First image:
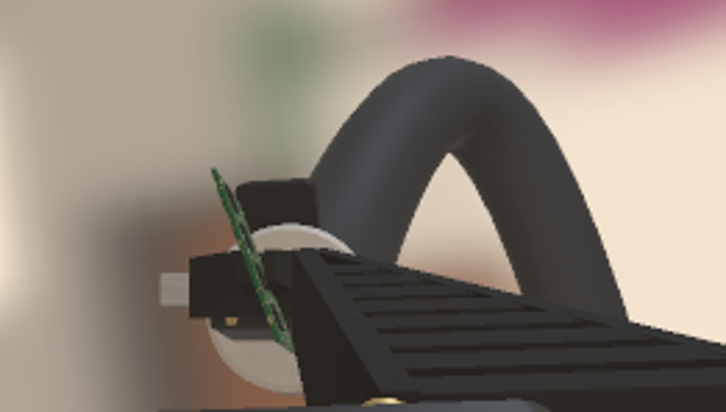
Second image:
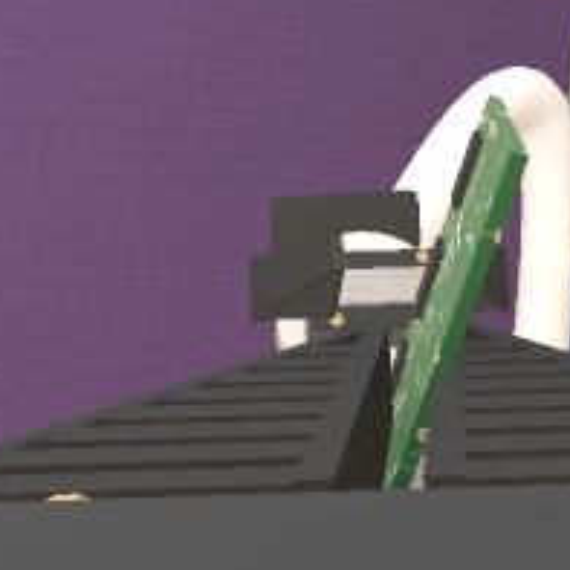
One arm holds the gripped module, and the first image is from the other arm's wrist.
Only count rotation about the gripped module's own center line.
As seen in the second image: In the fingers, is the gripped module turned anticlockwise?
no
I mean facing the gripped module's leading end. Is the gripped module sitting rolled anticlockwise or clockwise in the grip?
anticlockwise
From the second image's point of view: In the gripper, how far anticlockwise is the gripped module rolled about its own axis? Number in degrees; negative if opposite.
-20.8
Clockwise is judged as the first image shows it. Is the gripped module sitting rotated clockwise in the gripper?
no
